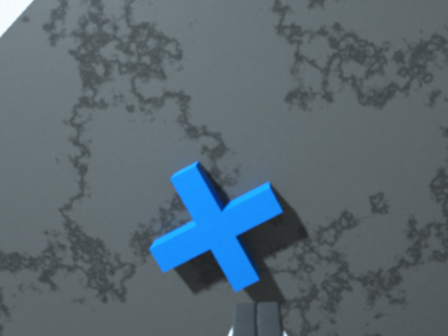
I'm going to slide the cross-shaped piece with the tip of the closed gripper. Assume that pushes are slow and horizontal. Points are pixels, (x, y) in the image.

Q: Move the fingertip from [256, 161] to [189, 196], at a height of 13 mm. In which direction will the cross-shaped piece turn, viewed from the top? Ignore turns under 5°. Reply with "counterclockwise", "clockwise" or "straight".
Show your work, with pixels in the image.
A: In the image, it goes mostly left.
The center of mass is at [217, 226].
The push's line passes above the center of mass.
Pushing left, above the center of mass, turns it counterclockwise.
Answer: counterclockwise
